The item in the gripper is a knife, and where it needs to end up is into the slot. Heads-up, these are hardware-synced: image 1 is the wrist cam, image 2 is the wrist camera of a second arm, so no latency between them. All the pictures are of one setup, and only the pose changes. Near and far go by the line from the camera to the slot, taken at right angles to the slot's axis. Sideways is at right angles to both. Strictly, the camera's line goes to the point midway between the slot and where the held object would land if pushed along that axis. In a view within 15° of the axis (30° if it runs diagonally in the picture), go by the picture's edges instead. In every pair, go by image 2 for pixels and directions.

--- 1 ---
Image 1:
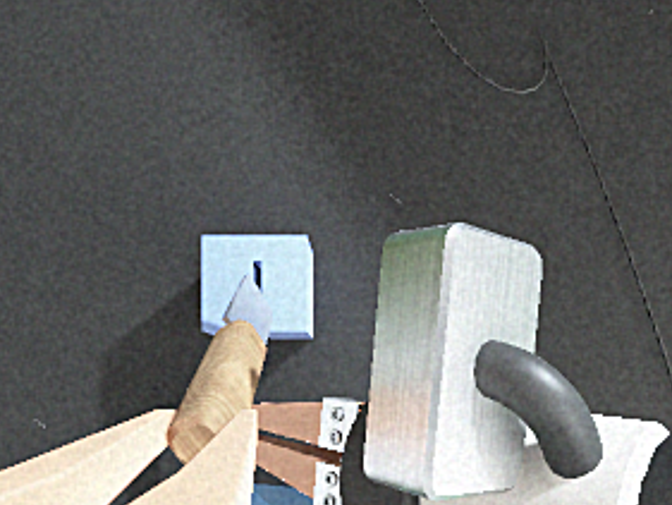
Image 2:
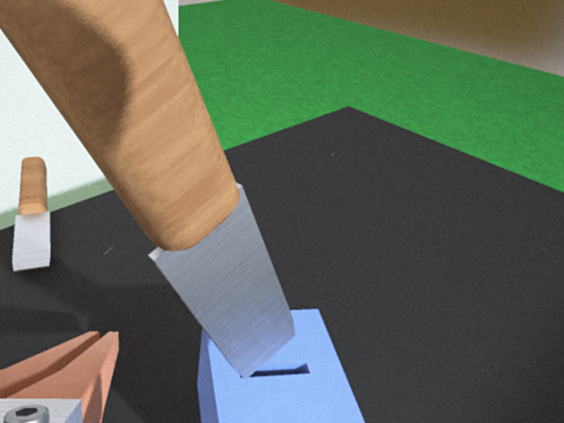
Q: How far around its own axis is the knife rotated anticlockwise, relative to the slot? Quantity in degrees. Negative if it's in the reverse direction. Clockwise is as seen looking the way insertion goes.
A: 29
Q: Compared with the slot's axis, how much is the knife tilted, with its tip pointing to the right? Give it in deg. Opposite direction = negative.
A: 22
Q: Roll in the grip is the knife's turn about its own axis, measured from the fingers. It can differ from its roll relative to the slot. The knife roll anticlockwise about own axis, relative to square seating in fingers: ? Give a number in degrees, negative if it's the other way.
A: 28
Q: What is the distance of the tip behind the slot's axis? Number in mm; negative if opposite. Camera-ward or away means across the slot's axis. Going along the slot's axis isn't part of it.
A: -5
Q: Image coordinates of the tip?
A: (269, 356)
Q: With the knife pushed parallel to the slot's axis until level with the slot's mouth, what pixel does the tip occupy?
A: (261, 379)

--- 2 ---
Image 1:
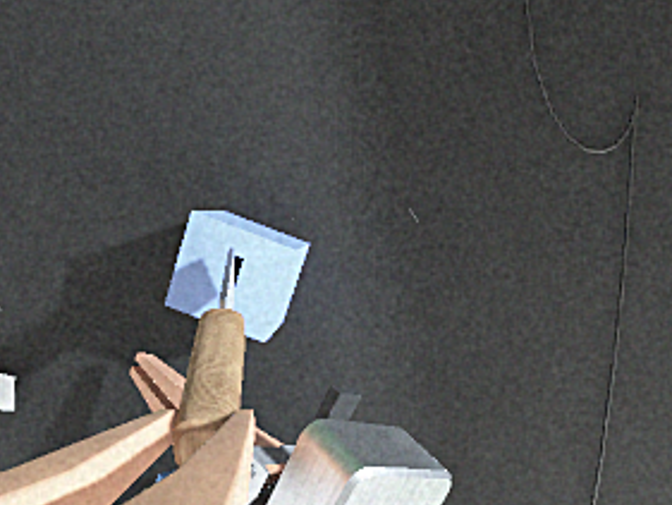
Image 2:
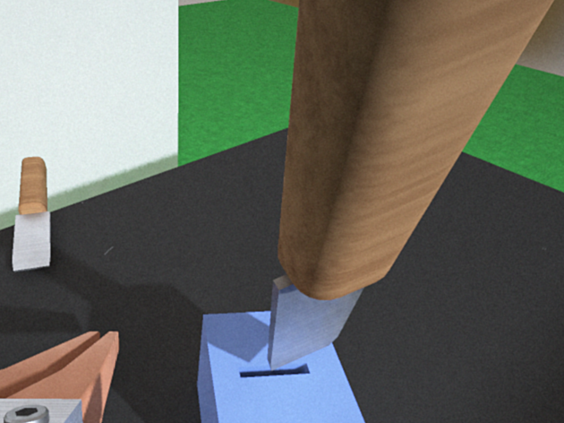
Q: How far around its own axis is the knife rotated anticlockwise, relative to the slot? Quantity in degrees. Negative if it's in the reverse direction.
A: 16
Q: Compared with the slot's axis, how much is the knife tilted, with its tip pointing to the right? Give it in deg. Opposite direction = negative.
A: 3
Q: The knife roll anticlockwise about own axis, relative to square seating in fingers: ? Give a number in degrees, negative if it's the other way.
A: -5
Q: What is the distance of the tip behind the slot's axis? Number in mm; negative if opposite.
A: 3
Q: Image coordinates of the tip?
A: (299, 356)
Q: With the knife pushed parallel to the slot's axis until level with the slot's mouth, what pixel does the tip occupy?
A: (293, 369)
